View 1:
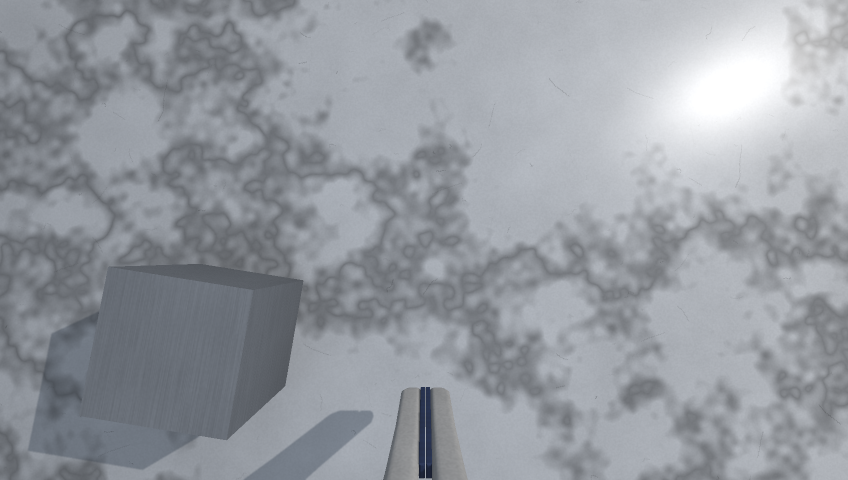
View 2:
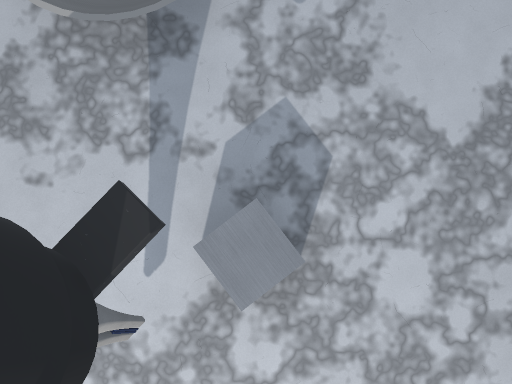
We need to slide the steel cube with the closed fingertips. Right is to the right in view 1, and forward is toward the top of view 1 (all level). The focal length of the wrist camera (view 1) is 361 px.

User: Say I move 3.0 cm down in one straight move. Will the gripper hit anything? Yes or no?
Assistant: Yes

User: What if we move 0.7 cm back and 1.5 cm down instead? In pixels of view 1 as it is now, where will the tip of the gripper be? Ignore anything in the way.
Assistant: [425, 396]

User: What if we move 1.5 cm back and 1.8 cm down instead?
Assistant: [424, 414]

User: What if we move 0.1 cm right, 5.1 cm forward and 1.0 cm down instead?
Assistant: [427, 238]
